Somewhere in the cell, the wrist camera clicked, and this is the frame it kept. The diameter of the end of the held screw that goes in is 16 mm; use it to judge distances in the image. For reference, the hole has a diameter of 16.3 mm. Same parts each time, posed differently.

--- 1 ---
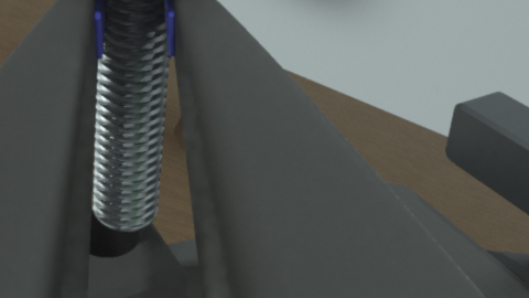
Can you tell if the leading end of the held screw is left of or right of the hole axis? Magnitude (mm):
4 mm right
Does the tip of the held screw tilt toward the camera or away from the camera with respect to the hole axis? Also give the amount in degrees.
0 deg
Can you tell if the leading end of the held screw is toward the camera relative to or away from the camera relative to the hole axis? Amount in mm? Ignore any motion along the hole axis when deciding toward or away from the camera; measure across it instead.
1 mm away
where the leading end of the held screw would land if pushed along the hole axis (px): [124, 228]

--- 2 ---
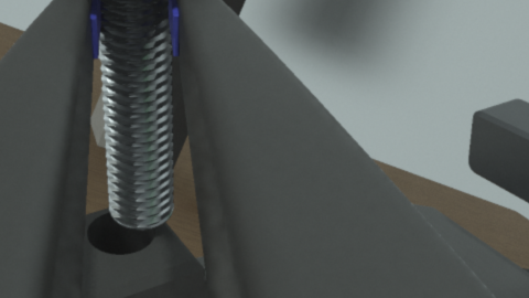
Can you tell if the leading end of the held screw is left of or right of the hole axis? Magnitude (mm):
5 mm right
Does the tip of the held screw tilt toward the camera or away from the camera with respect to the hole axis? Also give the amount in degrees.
7 deg away
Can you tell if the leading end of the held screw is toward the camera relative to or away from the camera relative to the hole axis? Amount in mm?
4 mm away
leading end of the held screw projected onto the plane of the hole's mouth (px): [141, 221]

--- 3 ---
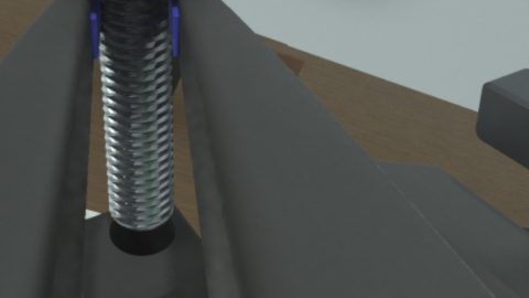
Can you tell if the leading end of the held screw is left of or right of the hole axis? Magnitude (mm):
0 mm
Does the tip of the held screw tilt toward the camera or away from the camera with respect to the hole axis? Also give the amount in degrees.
0 deg
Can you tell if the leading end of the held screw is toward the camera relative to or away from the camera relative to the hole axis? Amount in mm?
0 mm
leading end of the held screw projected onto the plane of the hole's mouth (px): [142, 230]

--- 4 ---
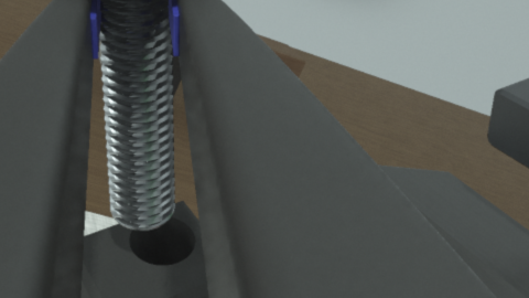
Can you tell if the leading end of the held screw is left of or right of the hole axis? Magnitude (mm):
5 mm left
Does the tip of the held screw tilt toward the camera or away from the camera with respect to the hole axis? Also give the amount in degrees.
0 deg
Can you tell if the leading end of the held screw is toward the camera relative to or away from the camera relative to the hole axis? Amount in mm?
0 mm
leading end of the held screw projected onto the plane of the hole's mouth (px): [143, 239]

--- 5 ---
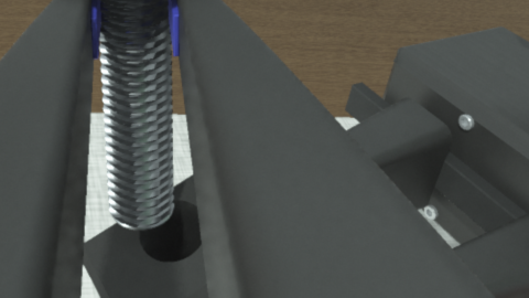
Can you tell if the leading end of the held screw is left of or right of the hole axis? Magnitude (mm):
5 mm left
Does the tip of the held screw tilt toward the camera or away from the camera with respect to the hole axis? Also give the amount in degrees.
8 deg toward
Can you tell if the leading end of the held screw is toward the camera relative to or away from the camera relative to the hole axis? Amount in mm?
7 mm away
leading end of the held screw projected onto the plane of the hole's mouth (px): [144, 215]

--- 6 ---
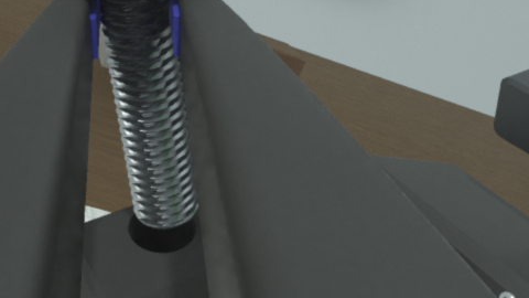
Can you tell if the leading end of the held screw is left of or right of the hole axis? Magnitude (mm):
1 mm right
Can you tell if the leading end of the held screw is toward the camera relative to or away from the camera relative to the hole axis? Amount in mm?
3 mm away
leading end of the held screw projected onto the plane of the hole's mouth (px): [166, 218]

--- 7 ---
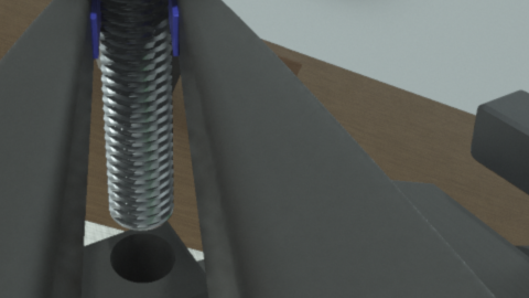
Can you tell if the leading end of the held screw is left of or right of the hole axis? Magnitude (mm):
0 mm
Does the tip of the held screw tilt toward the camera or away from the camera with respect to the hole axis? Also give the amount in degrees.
0 deg
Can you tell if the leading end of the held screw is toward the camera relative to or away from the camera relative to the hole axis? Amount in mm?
0 mm
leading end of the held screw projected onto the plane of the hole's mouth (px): [142, 257]

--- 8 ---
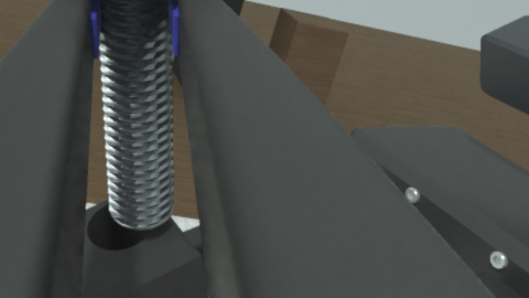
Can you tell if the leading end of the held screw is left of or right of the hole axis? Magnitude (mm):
6 mm right
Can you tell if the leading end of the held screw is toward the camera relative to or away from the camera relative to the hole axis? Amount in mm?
1 mm toward
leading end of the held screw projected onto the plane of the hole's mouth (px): [144, 221]
